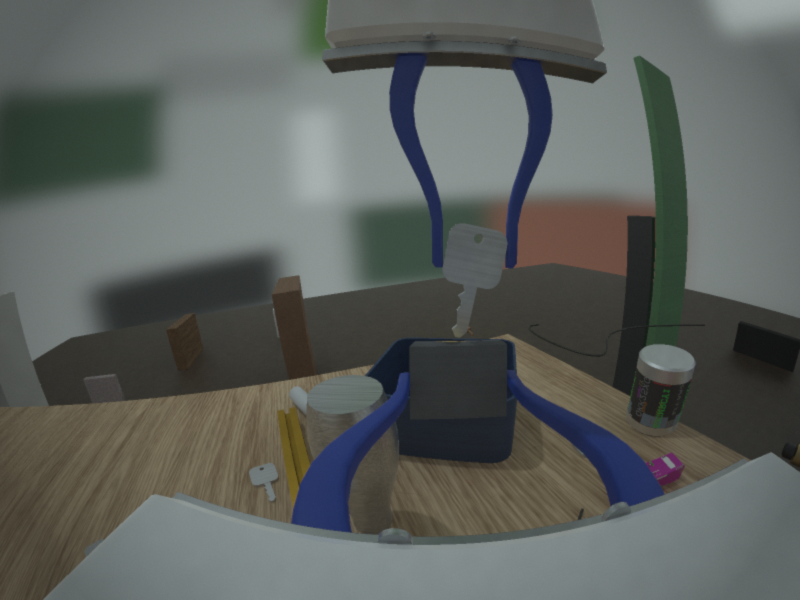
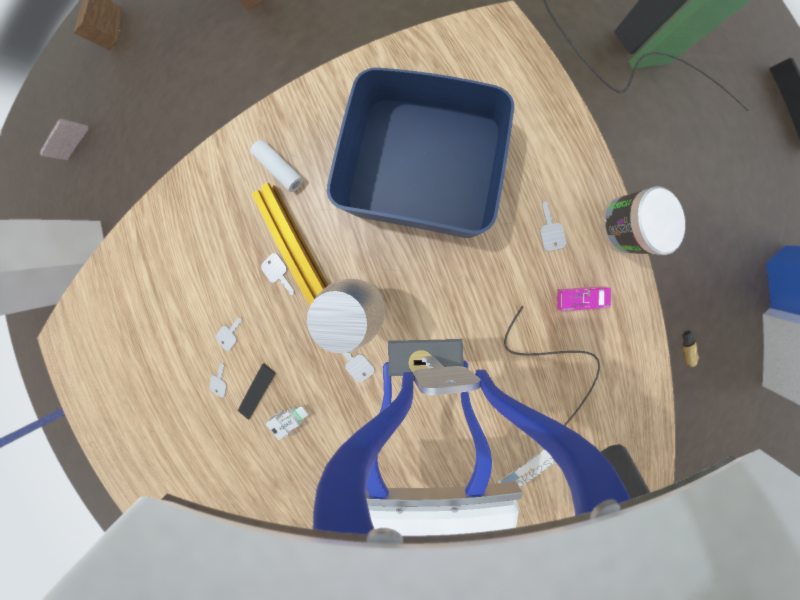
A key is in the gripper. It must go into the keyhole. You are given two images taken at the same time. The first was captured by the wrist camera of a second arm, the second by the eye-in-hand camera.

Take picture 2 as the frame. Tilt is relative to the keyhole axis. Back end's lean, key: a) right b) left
a
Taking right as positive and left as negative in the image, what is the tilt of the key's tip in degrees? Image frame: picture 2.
-12°
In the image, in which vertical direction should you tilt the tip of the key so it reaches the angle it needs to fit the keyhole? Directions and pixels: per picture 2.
Down
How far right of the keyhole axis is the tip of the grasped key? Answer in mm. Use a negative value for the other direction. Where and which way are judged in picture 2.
3
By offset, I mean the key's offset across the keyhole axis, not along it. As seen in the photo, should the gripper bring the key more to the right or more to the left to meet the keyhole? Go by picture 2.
It should bring it more to the left.
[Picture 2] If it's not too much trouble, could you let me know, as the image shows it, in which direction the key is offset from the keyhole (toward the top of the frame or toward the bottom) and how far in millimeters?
Toward the top of the frame, 2 mm
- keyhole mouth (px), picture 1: (451, 341)
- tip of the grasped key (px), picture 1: (457, 336)
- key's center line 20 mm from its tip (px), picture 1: (467, 291)
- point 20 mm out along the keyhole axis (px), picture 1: (450, 294)
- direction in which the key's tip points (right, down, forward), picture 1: [-0.18, 0.96, 0.20]
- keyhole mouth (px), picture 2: (421, 362)
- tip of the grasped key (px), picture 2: (426, 357)
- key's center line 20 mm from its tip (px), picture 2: (436, 368)
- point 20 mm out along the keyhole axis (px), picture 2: (420, 361)
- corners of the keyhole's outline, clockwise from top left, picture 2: (413, 360), (428, 359), (428, 365), (413, 365)
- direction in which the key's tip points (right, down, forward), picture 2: [-0.16, -0.08, 0.98]
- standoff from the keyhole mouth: 2 mm
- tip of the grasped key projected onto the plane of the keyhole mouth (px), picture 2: (426, 357)
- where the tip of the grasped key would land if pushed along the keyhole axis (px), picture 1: (457, 341)
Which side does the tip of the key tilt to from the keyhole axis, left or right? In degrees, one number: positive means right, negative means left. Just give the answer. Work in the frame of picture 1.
-13
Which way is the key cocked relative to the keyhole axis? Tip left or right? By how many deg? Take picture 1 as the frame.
13° left
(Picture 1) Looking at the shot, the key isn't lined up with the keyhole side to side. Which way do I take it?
Left
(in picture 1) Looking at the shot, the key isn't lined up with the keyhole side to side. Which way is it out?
Right
